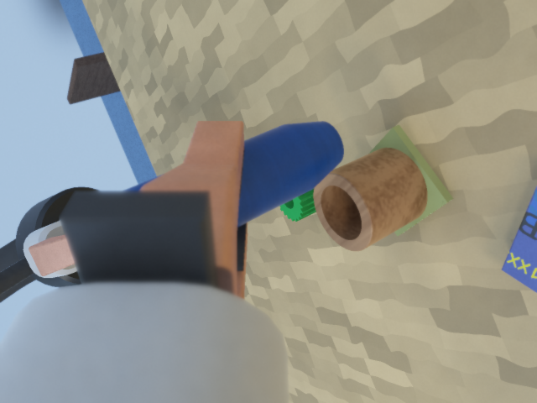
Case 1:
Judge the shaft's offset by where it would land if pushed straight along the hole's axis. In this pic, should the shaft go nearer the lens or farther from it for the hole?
Farther
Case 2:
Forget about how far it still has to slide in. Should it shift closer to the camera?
No
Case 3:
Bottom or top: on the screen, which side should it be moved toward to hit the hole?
bottom
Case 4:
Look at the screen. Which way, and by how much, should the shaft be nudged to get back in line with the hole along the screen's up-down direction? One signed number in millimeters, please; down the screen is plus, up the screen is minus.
+27.2 mm
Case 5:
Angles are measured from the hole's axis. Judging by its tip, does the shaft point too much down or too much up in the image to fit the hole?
up
